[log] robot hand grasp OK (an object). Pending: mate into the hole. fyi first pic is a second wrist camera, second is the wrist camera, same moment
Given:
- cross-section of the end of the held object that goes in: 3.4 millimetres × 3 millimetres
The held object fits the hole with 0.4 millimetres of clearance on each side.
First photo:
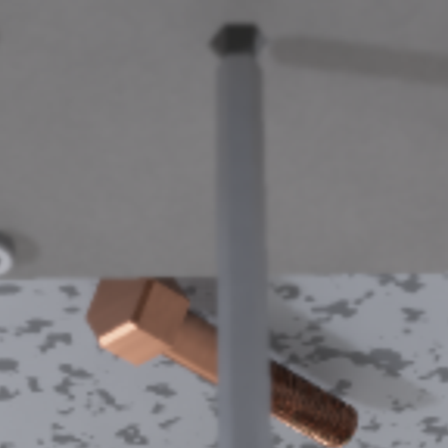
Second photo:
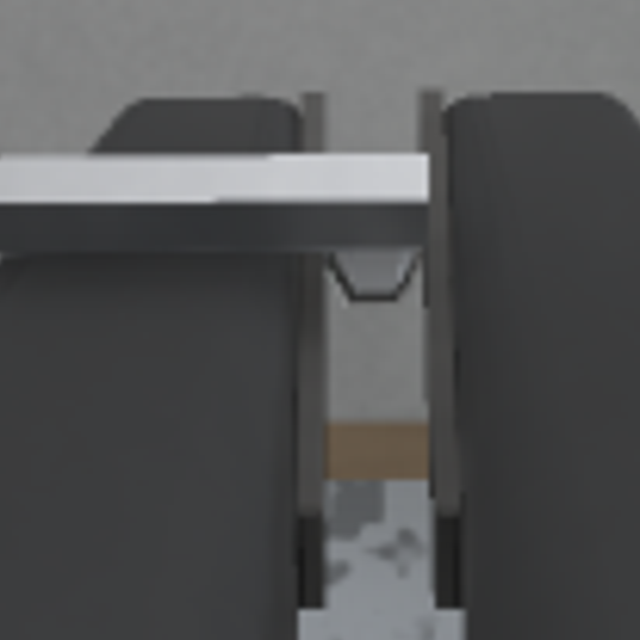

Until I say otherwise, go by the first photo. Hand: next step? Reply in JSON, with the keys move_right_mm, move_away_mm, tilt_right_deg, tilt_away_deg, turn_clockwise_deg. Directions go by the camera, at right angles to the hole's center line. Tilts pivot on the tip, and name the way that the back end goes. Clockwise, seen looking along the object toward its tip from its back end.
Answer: {"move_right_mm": 0.1, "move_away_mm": 0.1, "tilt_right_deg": 0, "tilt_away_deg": 0, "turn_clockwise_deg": 0}
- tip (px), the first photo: (238, 66)
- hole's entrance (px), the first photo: (240, 44)
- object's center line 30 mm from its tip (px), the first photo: (244, 418)
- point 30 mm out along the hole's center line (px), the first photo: (246, 391)
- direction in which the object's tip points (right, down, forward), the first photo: [-0.02, -0.89, 0.45]
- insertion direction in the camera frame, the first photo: [-0.02, -0.89, 0.45]
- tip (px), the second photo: (374, 261)
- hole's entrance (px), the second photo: (371, 261)
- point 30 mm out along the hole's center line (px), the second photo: (370, 226)
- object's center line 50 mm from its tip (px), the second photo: (374, 200)
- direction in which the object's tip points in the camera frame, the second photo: [0.06, 0.11, 0.99]
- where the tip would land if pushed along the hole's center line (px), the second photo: (374, 263)
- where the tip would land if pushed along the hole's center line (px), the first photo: (238, 43)
